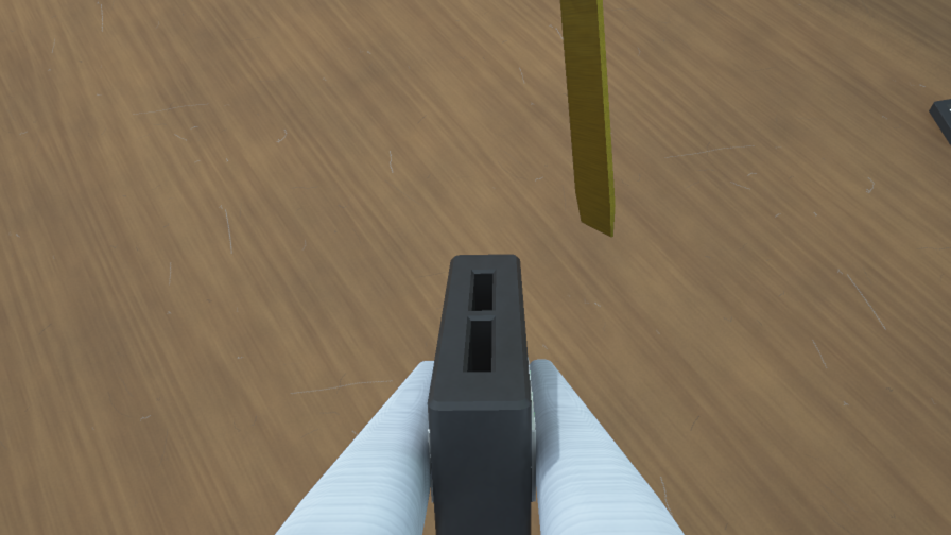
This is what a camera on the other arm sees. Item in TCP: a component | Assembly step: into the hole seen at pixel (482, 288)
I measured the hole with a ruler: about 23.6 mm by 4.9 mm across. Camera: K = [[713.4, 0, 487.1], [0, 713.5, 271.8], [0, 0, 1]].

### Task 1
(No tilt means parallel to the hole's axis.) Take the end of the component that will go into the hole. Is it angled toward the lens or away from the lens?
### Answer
Toward the lens

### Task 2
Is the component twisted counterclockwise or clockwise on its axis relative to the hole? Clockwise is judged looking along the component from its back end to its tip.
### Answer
Counterclockwise

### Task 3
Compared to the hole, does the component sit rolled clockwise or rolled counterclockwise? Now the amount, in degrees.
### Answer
Counterclockwise, 18.7°

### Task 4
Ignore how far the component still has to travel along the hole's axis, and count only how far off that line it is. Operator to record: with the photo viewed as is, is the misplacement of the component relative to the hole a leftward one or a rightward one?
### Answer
Rightward

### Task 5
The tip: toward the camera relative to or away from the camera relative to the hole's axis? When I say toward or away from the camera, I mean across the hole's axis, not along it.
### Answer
Away

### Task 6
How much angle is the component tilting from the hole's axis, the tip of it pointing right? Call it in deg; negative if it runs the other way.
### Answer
5.8

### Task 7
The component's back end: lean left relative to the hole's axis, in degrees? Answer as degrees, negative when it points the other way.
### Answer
5.8

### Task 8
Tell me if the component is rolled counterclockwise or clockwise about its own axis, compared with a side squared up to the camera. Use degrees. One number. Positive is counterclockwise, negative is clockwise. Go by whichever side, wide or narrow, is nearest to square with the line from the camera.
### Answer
24.8

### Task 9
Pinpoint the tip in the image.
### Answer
[596, 229]

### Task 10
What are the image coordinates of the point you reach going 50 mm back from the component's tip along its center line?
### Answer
[581, 22]

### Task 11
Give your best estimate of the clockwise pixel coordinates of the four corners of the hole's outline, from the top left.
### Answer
[474, 270], [492, 270], [492, 309], [471, 309]

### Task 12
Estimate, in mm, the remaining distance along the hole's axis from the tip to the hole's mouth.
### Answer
12.2 mm

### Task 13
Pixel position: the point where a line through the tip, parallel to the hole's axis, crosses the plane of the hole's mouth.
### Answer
[594, 273]

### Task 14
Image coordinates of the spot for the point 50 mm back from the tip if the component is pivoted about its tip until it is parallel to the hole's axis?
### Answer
[604, 21]
